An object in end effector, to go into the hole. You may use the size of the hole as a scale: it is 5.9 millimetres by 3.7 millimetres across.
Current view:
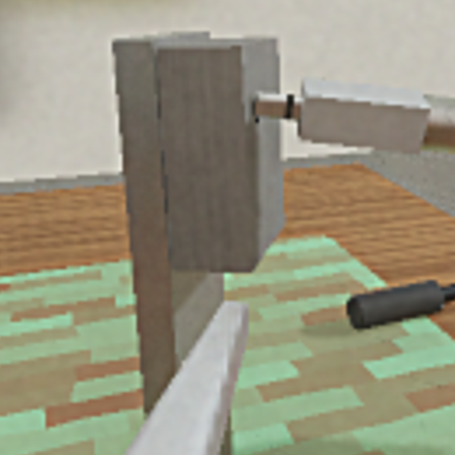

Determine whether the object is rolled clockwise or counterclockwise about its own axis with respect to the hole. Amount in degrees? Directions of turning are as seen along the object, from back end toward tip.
Can't tell exactly from this view: somewhere between 11.0° clockwise and 51.0° counterclockwise. A closer look or another angle would help.
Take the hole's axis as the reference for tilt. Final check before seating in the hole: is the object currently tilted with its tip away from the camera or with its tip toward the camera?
It is tilted with its tip 17.1° toward the camera.
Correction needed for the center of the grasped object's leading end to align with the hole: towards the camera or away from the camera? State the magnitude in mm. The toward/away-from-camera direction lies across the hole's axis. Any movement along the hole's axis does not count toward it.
Can't tell exactly from this view: probably between 0 mm and 13 mm away. I'd look again from closer, or from another side.
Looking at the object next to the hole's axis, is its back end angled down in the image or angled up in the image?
down
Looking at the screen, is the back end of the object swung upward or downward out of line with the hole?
downward
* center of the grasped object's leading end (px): (255, 103)
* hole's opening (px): (256, 109)
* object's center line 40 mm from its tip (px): (445, 124)
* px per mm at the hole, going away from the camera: 1.2
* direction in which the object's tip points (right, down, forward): [-0.98, -0.09, -0.17]
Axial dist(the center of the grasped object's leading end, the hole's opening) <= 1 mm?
yes
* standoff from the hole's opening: 1 mm
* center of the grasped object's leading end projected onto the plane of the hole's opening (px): (251, 103)
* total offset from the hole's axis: 4 mm
